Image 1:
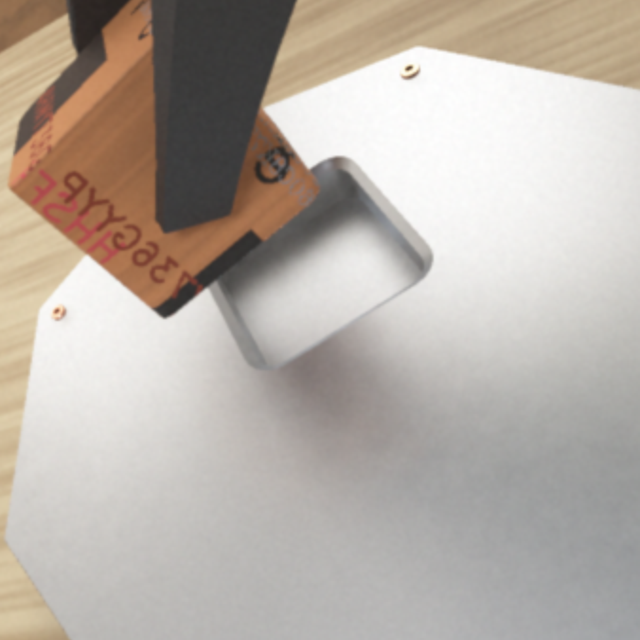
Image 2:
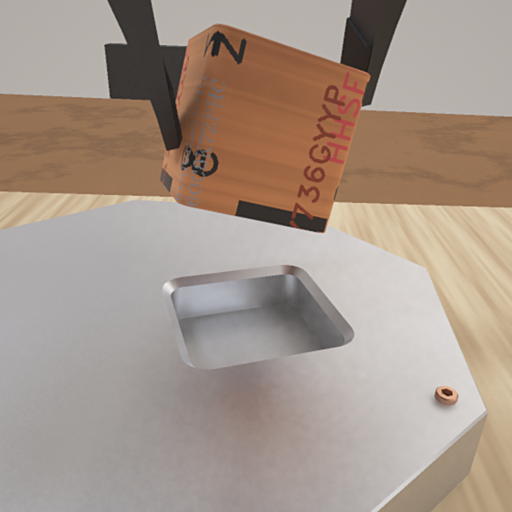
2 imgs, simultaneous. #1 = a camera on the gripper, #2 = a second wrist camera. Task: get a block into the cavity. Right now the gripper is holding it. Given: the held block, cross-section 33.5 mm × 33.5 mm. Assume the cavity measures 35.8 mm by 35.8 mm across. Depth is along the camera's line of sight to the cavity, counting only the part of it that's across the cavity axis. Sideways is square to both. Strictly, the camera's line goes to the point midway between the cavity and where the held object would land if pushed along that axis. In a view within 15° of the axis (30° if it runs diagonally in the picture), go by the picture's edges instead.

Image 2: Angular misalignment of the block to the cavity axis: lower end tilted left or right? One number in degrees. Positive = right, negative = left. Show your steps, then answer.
Lower end at (237, 205)
30 mm back along its center line: (269, 73)
If it were straight, that would be at (238, 68)
The difference has a component of 31.6 px right
At about 4.68 px/mm, that's 31.6 / 4.68 = 6.8 mm
Its tail end leans asin(6.8 / 30) = 13° that way, so its lower end points left
Answer: -13
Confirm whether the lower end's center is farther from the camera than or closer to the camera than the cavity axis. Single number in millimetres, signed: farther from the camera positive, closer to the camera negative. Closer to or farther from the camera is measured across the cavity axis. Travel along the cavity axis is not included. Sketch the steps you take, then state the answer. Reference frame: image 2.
Image 2: lower end at (237, 205), cavity at (252, 308)
Image 1: lower end at (220, 215), cavity at (301, 257)
Let g be the gap along the axis, d the offset away from image 2's camera, and s the offset to the right in image 2
s ≈ -4.0 mm
In image 2 it looks 24.0 mm out along the axis: 0.84 g + 0.54 d + 0.01 s = 24.0
In image 1 it looks -8.1 mm across the axis (right is positive): -0.97 d + 0.25 s = -8.1
Solving: g = 23.9 mm, d = 7.3 mm
Answer: +7.3
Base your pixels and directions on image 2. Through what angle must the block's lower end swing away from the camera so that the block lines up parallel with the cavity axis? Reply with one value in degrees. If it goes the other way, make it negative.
+13
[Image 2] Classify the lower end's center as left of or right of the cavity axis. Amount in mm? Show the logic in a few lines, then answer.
Lower end at (237, 205), cavity at (252, 308)
Gap along the axis ≈ 23.9 mm
Pushed straight in, it lands at (236, 292)
Its miss has a component of 16.0 px left
Scale that way ≈ 4.01 px/mm
Offset = 16.0 / 4.01 = 4.0 mm
Answer: left, 4.0 mm
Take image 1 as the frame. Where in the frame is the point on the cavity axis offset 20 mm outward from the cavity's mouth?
(264, 196)
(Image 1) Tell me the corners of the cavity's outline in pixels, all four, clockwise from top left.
(198, 250), (338, 156), (431, 264), (261, 368)
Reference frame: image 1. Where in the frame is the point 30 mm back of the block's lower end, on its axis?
(100, 94)
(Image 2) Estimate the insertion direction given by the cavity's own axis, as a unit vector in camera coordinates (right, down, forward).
[-0.03, 0.89, 0.46]
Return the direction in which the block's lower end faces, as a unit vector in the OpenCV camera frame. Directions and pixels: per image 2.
[-0.25, 0.94, 0.23]
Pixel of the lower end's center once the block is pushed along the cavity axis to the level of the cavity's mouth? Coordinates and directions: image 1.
(270, 285)
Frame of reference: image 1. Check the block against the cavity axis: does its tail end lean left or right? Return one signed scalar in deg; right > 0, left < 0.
-9
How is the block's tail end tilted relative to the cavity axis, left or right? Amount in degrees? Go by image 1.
left, 9°
